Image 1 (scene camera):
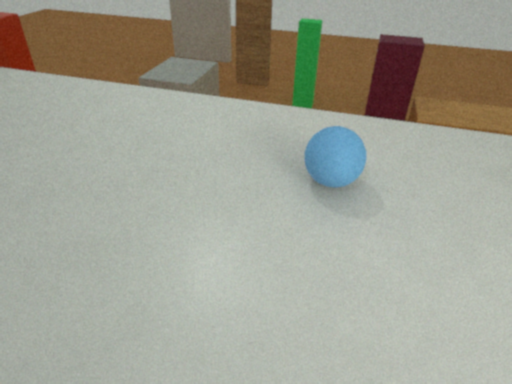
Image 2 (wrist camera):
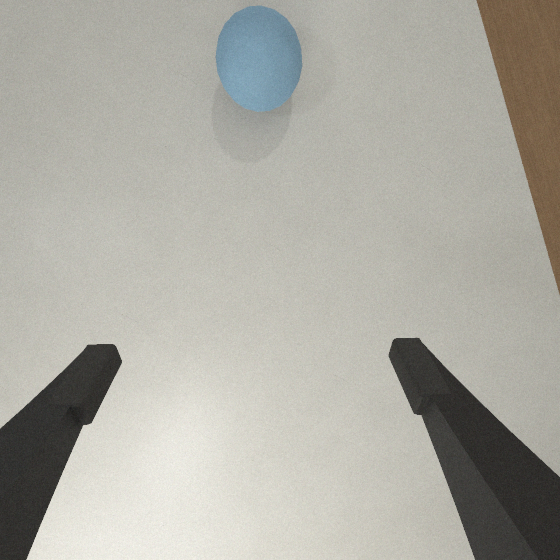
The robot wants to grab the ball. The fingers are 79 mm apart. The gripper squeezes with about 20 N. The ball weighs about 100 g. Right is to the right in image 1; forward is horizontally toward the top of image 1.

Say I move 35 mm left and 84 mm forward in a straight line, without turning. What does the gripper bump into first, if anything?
Nothing
